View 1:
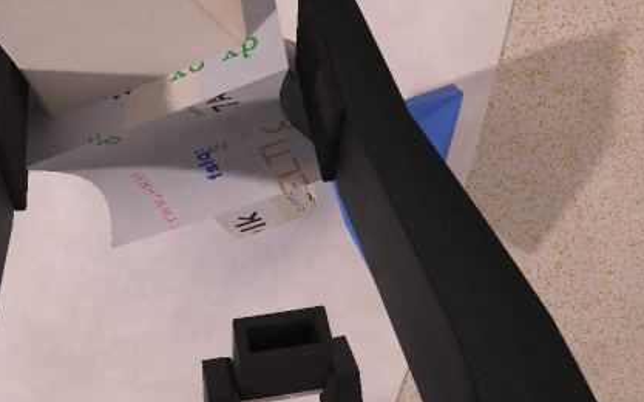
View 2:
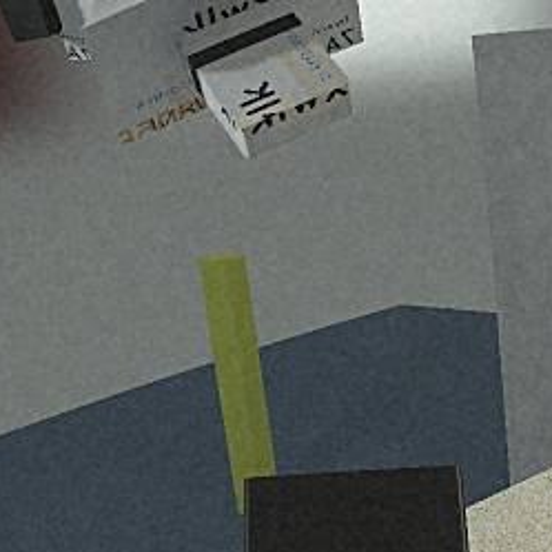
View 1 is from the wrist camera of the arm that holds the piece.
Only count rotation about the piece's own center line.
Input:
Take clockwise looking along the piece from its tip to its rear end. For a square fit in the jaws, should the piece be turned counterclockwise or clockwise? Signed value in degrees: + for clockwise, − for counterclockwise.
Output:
1
